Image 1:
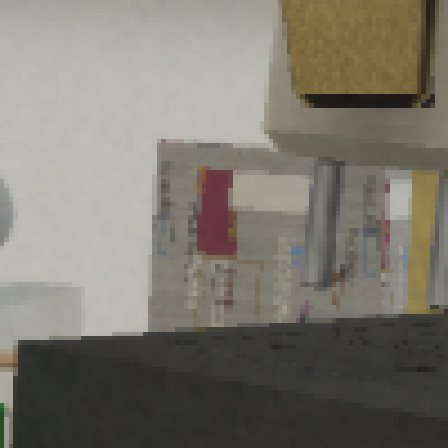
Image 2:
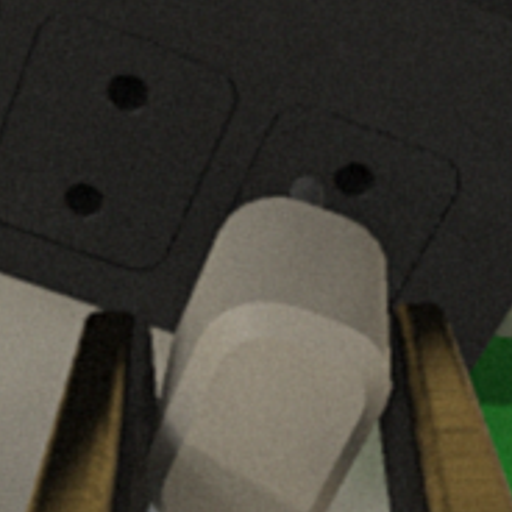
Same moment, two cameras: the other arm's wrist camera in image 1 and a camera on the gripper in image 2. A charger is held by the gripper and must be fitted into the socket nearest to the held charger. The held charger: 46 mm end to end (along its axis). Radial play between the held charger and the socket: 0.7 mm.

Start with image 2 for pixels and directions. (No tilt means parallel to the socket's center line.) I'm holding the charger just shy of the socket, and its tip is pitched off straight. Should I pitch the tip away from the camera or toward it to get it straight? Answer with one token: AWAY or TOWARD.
TOWARD

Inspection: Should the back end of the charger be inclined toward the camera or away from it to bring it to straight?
The back end should be inclined 3° away from the camera.

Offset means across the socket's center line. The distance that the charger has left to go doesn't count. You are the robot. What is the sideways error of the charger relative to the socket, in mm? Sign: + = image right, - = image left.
-6.5 mm

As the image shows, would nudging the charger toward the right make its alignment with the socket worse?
No

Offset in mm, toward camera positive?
2.6 mm

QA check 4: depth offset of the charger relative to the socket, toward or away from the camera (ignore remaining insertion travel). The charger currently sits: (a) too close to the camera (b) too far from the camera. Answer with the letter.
a

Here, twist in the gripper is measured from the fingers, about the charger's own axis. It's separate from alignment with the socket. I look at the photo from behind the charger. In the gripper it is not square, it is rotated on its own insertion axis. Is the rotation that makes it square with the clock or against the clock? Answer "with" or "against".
against

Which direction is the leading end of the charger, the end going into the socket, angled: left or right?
right

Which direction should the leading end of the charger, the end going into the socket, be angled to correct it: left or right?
left
